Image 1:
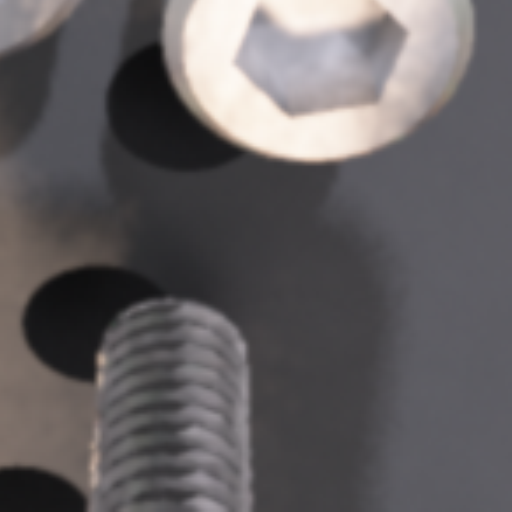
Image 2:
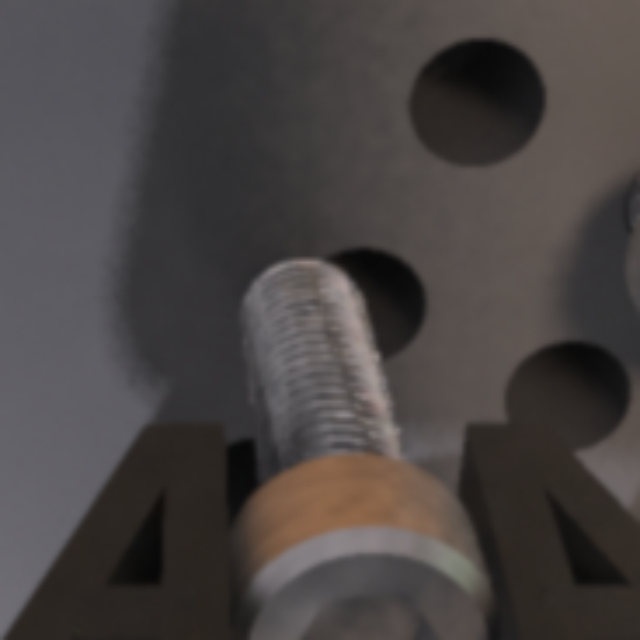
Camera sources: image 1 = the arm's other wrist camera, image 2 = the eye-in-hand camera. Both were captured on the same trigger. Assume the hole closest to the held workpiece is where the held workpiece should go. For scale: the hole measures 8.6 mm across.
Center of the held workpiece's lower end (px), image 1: [172, 349]
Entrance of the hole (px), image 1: [99, 325]
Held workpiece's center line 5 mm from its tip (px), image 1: [171, 425]
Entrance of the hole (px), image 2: [361, 307]
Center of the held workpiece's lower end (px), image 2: [302, 311]
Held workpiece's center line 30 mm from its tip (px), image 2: [355, 589]
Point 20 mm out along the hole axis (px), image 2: [395, 467]
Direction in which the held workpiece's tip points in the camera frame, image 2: [-0.02, -0.37, 0.93]
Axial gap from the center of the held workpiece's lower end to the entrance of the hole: 2 mm
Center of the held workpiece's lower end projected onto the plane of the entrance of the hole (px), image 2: [300, 300]
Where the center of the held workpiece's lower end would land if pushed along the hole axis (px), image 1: [172, 325]

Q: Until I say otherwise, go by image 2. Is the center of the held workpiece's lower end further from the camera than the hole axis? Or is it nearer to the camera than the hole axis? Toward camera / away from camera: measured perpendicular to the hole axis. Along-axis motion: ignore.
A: Nearer

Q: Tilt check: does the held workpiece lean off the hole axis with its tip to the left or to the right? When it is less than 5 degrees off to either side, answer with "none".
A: none
